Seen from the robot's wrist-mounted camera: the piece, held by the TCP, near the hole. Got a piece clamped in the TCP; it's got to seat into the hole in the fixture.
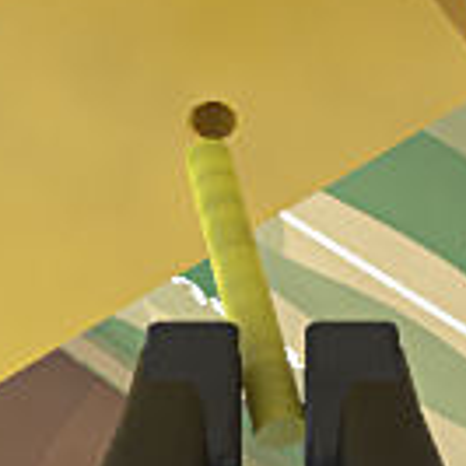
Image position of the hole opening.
x=213, y=123
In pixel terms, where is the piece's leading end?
x=207, y=155
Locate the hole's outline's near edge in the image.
x=215, y=103
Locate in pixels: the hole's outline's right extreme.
x=236, y=125
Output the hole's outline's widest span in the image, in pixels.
46 px
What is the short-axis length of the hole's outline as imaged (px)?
38 px
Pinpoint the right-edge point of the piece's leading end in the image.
x=229, y=153
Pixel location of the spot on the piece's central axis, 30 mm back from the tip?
x=281, y=429
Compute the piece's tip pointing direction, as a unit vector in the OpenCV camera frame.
[-0.23, -0.69, 0.69]
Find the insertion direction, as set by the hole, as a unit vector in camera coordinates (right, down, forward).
[-0.01, -0.56, 0.83]
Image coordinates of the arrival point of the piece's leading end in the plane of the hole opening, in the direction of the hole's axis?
x=211, y=97
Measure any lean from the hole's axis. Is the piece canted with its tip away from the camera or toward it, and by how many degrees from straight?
Tip toward the camera, 10°
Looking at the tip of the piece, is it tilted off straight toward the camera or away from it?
Toward
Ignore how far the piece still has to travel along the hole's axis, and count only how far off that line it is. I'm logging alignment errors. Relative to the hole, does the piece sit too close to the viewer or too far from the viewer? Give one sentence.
It sits too close to the viewer.
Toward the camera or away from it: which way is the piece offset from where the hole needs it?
Toward
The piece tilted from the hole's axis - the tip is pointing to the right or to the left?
Left
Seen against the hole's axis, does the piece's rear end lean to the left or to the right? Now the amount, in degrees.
Right, 14°
